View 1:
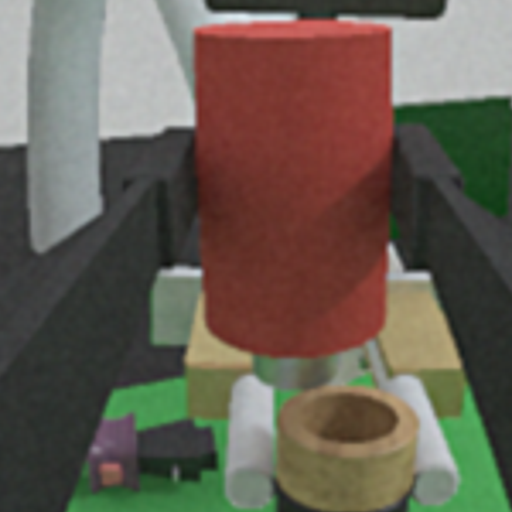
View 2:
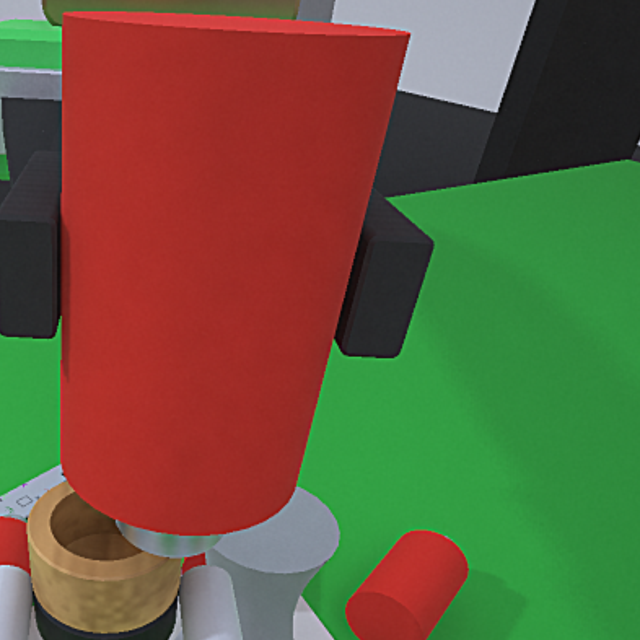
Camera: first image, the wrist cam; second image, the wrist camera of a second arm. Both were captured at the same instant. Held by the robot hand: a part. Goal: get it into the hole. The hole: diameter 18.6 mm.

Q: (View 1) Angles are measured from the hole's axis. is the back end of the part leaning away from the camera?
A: no
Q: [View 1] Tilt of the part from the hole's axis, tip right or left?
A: right
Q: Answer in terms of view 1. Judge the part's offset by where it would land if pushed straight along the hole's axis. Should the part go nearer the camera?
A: Yes
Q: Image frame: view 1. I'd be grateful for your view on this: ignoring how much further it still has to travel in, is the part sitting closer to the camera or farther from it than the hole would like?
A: farther
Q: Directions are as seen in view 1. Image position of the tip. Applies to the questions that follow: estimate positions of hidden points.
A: (295, 369)
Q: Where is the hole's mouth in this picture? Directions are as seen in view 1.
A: (348, 417)
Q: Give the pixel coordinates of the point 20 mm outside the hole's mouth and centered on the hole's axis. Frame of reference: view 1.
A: (355, 320)
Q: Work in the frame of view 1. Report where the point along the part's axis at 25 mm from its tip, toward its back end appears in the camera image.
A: (294, 248)
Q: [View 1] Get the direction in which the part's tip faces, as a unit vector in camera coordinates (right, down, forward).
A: [0.01, 0.99, 0.15]
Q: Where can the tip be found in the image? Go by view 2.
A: (169, 521)
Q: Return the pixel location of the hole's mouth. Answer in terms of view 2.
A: (105, 520)
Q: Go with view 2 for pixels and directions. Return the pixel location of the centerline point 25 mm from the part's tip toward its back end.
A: (188, 375)
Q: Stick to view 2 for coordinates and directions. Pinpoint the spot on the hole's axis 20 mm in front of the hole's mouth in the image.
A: (106, 420)
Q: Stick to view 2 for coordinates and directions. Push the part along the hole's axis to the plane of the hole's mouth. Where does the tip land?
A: (167, 551)
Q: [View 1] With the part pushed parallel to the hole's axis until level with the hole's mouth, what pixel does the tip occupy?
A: (294, 398)
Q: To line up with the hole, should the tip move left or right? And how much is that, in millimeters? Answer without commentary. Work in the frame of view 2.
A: 10.1 mm left
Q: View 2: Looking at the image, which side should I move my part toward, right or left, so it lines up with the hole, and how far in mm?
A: Left, 10.1 mm
